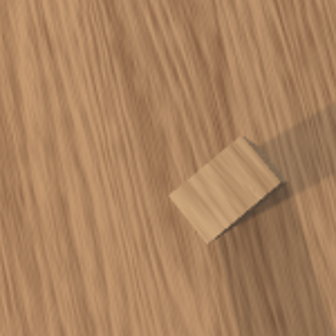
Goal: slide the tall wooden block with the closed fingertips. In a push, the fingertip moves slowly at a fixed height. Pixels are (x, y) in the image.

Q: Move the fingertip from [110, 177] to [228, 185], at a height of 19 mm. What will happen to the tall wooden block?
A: It slides, and turns counterclockwise by about 20° (seen from above).
